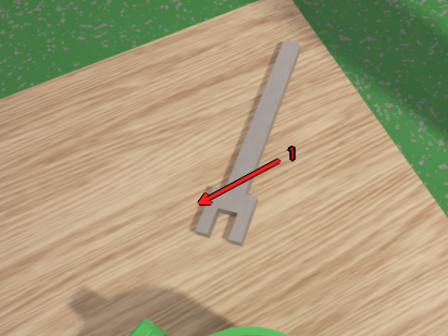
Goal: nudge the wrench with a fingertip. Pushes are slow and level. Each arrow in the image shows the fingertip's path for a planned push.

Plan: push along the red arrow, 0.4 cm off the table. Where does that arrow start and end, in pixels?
From (278, 161) to (200, 202)

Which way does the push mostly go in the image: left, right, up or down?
left

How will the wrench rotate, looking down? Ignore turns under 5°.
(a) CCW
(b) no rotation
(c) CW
c
